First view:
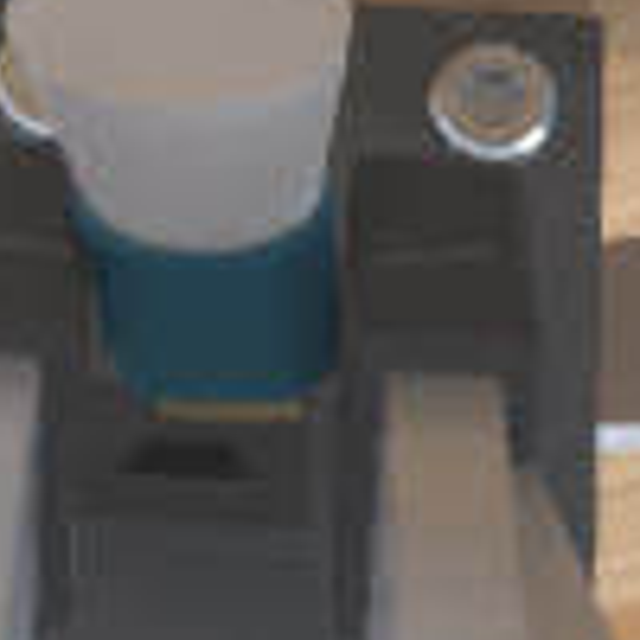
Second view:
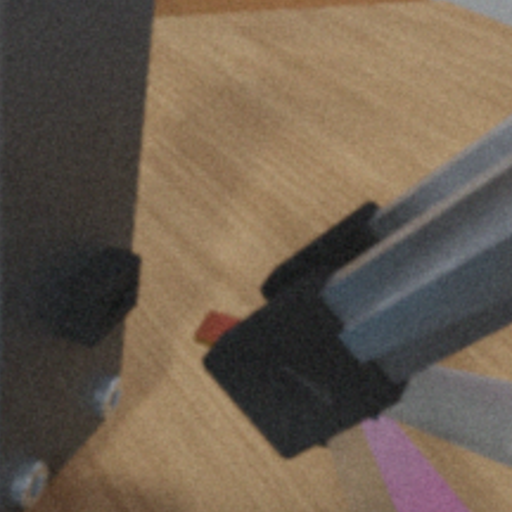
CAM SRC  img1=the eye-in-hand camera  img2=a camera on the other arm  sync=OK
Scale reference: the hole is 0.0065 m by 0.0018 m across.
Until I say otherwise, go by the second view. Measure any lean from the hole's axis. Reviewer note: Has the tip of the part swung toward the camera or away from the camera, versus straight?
The tip has swung 5° toward the camera.
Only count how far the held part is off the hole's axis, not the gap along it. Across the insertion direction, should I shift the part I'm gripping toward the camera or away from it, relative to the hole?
I should shift it away from the camera.
